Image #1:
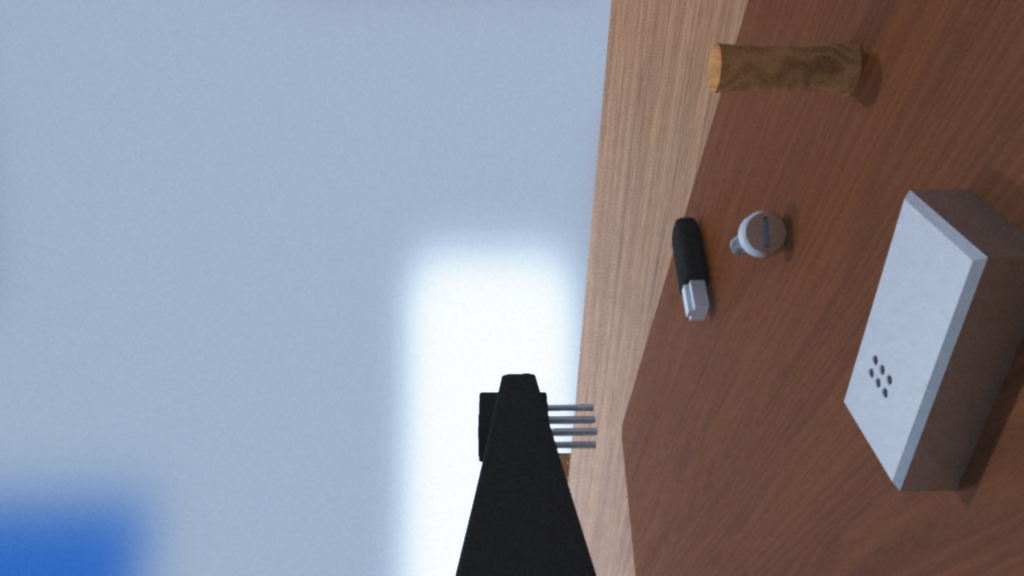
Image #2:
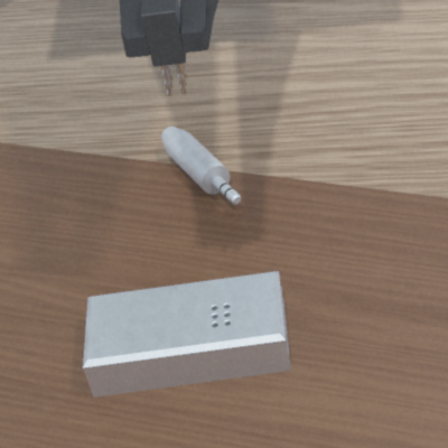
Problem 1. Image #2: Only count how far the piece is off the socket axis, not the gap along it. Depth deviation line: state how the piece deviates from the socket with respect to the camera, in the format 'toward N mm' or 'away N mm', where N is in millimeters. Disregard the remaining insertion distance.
away 15.3 mm
